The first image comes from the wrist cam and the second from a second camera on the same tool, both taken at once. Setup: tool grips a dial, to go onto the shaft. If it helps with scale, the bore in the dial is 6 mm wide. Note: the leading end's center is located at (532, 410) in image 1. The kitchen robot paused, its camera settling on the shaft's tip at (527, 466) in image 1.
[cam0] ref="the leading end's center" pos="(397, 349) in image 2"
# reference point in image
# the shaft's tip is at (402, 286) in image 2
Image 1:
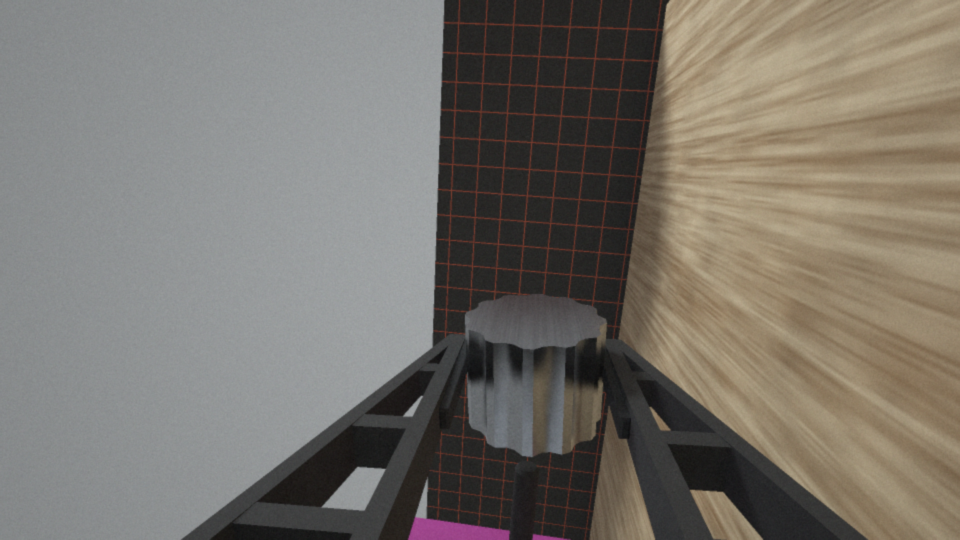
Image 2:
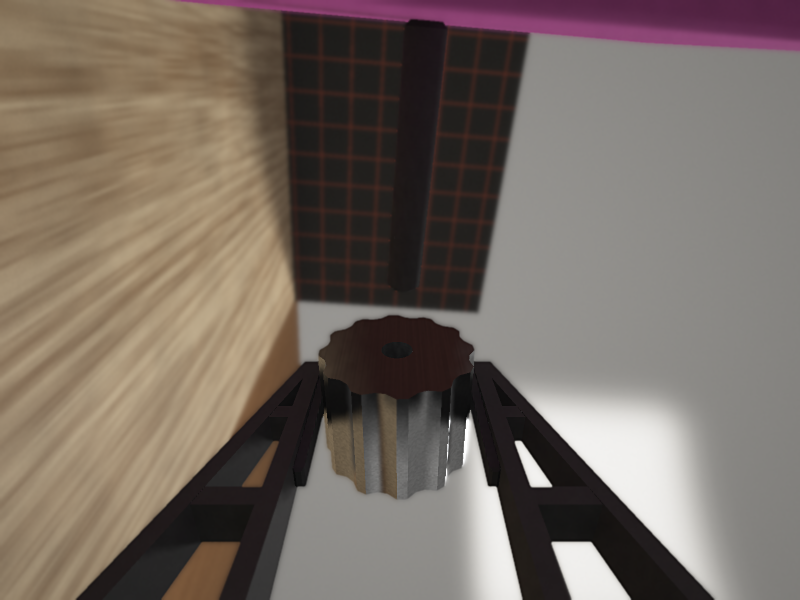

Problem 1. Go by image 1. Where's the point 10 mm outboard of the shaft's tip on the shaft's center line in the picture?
(531, 426)
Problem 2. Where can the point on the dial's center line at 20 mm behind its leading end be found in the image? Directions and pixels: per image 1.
(533, 328)
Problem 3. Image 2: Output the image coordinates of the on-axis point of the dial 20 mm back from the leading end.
(397, 431)
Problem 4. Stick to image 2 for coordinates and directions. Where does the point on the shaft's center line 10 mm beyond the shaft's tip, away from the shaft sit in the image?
(398, 332)
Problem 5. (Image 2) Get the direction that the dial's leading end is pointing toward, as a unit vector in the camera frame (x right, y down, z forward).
[0.00, -0.91, -0.43]
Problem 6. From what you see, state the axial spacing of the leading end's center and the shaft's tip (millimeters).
14 mm
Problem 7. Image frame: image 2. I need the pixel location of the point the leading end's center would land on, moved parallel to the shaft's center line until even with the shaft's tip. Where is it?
(402, 286)
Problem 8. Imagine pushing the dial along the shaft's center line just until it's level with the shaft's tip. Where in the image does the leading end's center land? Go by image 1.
(527, 466)
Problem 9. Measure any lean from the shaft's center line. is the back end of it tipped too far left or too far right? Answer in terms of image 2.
right
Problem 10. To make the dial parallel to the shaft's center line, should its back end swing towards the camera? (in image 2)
No
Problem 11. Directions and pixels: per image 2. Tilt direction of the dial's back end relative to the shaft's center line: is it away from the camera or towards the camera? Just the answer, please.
Towards
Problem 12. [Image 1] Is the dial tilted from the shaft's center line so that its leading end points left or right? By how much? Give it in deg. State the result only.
Right, 4 deg
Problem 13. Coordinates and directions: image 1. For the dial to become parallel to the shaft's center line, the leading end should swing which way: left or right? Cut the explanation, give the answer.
Left
